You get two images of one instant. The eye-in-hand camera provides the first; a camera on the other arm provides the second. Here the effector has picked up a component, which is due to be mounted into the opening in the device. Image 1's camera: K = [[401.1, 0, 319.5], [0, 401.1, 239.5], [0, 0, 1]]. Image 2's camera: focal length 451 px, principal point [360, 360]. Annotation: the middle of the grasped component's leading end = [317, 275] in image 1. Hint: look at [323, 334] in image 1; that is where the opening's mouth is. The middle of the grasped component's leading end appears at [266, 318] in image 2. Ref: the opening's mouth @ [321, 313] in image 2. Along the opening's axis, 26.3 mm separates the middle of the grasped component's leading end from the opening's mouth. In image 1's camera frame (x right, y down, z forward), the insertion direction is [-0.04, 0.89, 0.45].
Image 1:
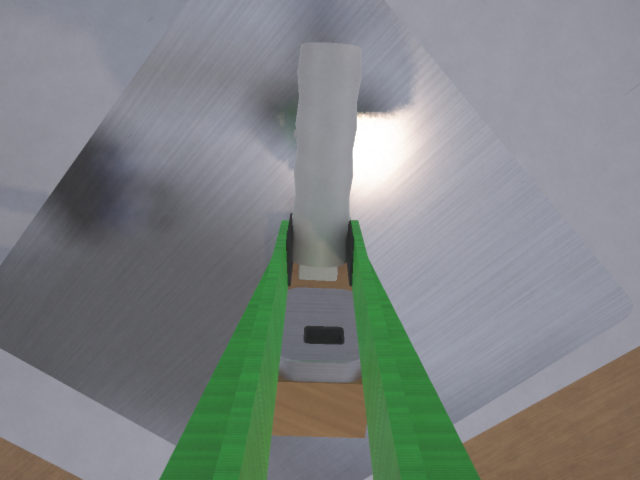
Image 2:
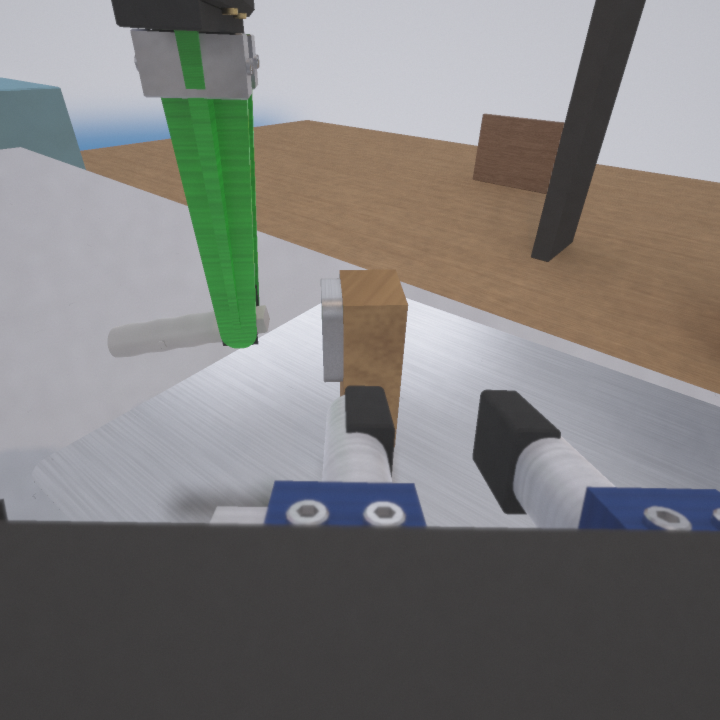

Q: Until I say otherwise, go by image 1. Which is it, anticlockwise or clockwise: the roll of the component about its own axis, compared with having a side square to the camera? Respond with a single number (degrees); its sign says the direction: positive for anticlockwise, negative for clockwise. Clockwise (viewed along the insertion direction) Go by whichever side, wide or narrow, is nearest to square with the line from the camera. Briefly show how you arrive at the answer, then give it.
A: Across its leading end, its midline runs from [299, 275] to [335, 276]
Square to the camera, that would run from [299, 274] to [335, 277]
So it's rolled about 1° anticlockwise
=> 1
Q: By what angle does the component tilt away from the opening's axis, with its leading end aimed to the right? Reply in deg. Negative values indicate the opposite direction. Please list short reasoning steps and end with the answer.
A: Leading end at [317, 275]
50 mm back along its center line: [326, 128]
If it were straight, that would be at [324, 131]
The difference has a component of 1.6 px to the right
At about 3.28 px/mm, that's 1.6 / 3.28 = 0.5 mm
Its back end leans asin(0.5 / 50) = 1° that way, so its leading end points to the left
=> -1
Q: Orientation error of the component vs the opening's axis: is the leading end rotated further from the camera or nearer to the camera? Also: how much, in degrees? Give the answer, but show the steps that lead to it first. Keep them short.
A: If it were straight, the component would be seen about 58° from end-on
It's seen about 67° from end-on
Its back end leans 67 - 58 = 9° further from the camera, so its leading end points nearer to the camera
=> 9° nearer
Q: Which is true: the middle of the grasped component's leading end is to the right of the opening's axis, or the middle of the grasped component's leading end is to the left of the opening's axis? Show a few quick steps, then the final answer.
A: Leading end at [317, 275], opening at [323, 334]
Gap along the axis ≈ 26.3 mm
Pushed straight in, it lands at [314, 334]
Its miss has a component of 9.2 px to the left
Scale that way ≈ 2.62 px/mm
Offset = 9.2 / 2.62 = 3.5 mm
=> left
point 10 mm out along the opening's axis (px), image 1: [325, 313]
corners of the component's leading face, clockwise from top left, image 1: [300, 270], [334, 272], [335, 281], [299, 279]
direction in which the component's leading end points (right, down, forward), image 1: [-0.06, 0.95, 0.30]
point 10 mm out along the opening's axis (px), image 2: [301, 314]
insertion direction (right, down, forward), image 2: [1.00, -0.03, 0.08]
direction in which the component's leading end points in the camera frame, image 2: [0.99, -0.15, -0.03]
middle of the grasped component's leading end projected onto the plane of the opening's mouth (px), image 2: [321, 317]
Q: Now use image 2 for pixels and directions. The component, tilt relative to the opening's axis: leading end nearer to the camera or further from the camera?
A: nearer
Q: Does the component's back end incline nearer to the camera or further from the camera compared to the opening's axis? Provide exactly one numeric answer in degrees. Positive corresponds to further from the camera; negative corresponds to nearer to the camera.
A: 5
